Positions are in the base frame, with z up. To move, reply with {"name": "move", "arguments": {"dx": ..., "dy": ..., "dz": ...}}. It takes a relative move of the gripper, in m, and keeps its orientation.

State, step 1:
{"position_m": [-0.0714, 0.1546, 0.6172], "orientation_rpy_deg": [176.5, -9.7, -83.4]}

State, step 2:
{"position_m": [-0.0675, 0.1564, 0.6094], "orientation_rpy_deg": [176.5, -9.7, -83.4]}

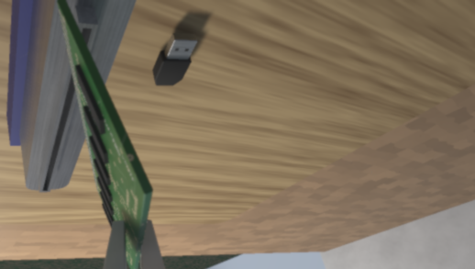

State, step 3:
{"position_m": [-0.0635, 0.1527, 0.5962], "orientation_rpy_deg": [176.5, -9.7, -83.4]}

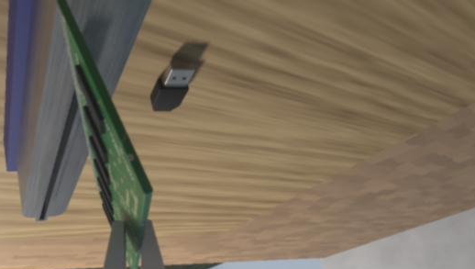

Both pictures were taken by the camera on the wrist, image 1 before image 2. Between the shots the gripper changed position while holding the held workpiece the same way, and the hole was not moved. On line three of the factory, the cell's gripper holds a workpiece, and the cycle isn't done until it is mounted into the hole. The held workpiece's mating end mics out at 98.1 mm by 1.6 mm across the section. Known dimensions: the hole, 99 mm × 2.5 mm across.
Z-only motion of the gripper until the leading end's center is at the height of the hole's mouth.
{"name": "move", "arguments": {"dx": 0.0000, "dy": 0.0000, "dz": -0.0050}}

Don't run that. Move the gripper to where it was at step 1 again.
{"name": "move", "arguments": {"dx": -0.0079, "dy": 0.0019, "dz": 0.0210}}
